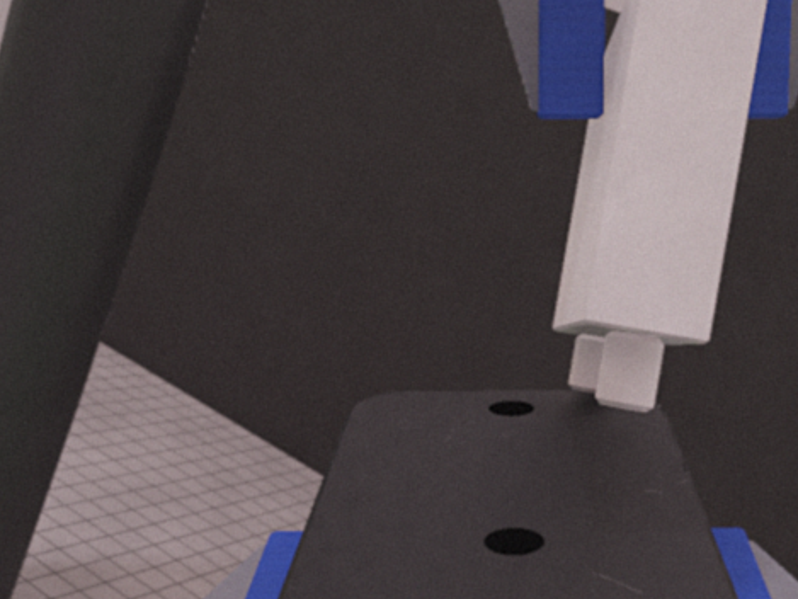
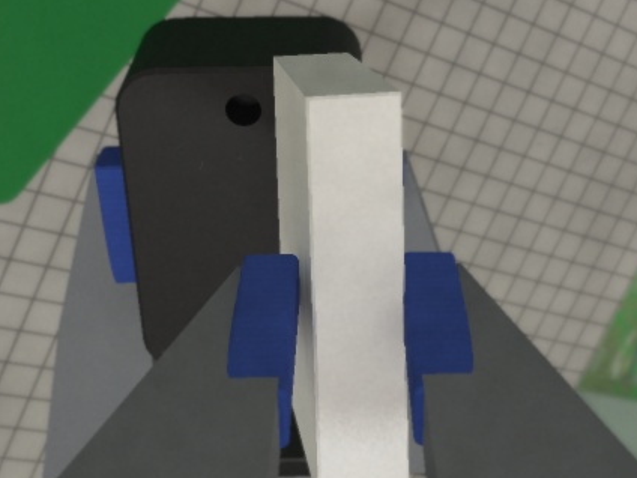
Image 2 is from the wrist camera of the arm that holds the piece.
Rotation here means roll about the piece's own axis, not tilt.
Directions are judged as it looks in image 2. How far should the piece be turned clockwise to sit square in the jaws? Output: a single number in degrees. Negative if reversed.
1

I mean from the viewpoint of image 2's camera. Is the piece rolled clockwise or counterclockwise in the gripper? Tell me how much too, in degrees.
Counterclockwise, 1°
